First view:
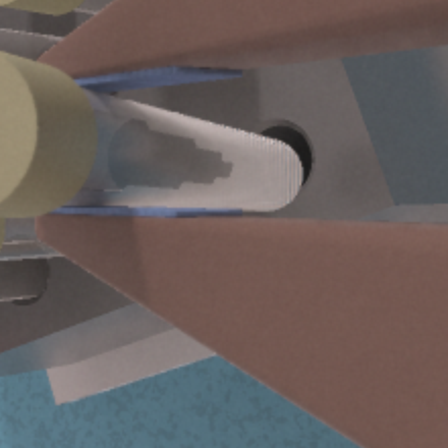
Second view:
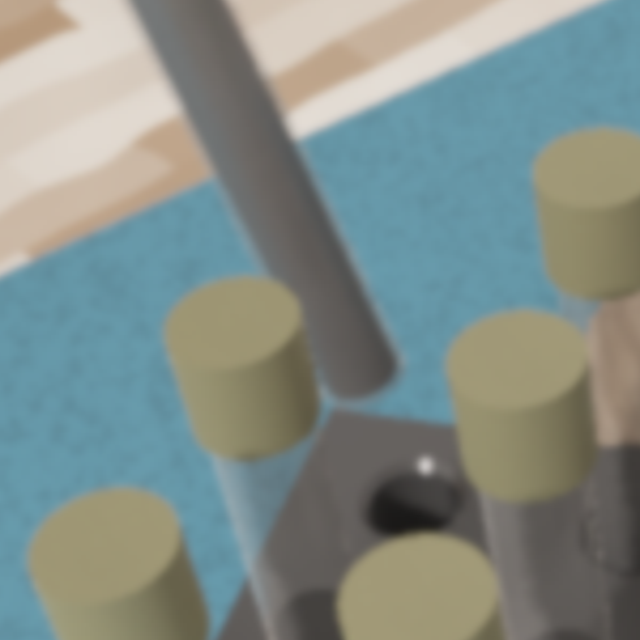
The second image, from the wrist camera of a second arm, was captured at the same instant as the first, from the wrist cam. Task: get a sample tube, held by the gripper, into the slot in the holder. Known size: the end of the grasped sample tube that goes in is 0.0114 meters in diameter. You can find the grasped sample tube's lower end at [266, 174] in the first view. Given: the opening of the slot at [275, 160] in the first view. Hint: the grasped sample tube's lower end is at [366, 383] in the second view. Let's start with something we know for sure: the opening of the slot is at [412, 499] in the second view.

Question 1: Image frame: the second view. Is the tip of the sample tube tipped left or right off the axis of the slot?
Right

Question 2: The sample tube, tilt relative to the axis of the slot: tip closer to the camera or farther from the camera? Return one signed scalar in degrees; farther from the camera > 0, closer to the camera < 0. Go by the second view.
-11

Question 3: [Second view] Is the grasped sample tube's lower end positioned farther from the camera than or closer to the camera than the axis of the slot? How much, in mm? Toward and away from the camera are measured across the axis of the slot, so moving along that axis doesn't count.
6.7 mm farther

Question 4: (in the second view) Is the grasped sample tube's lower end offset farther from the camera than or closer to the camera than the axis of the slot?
Farther
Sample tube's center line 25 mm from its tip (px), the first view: [225, 168]
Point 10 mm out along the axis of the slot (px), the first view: [246, 160]
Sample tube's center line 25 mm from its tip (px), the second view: [288, 224]
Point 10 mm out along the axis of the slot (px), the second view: [401, 446]
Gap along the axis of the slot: 15.7 mm
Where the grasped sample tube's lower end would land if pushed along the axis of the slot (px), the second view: [385, 467]
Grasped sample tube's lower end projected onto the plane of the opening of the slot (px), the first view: [313, 175]

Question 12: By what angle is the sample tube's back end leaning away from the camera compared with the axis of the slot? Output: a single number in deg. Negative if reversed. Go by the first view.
-16

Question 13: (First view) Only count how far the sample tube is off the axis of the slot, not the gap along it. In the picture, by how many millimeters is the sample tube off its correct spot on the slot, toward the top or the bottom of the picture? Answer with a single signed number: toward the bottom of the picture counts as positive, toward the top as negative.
+2.3 mm
